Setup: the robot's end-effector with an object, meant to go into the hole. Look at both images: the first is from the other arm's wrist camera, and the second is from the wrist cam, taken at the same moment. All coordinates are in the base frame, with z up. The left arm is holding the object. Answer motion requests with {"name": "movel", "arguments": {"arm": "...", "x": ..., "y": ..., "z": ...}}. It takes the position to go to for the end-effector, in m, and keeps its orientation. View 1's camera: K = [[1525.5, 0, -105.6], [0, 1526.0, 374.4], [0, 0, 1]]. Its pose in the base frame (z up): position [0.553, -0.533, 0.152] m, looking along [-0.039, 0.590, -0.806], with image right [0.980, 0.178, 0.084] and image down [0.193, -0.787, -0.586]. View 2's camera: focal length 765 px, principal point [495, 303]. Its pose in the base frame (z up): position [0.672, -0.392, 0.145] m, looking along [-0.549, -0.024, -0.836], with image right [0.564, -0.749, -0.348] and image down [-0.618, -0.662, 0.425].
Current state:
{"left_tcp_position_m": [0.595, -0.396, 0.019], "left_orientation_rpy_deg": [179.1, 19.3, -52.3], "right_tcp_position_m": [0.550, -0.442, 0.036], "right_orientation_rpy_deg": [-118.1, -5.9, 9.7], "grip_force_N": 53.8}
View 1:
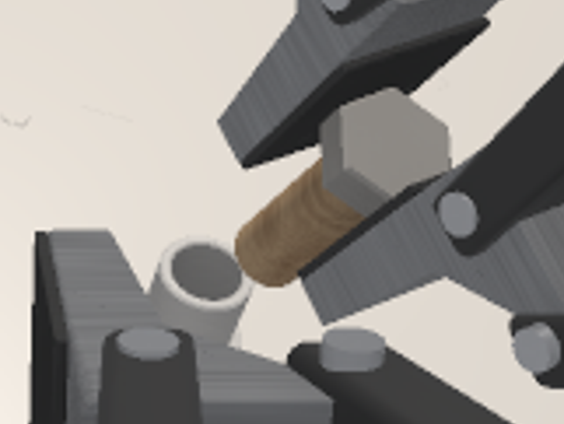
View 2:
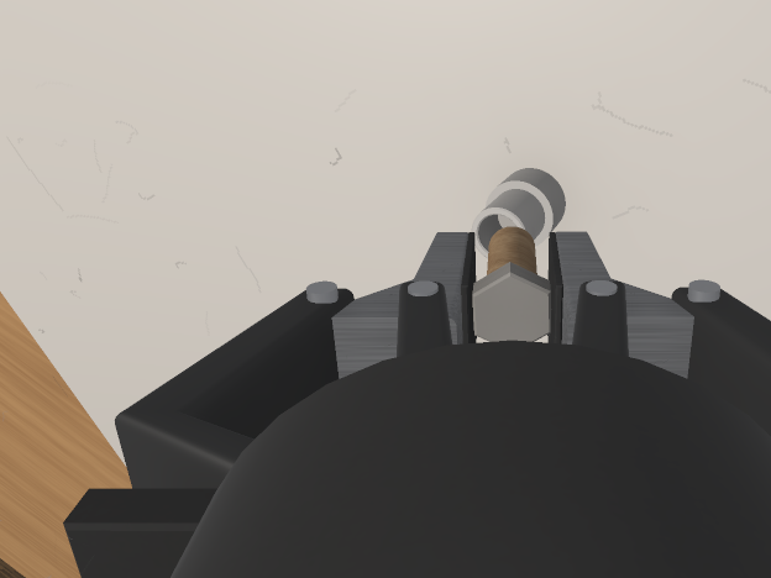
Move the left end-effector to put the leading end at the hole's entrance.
{"name": "movel", "arguments": {"arm": "left", "x": 0.589, "y": -0.392, "z": 0.010}}
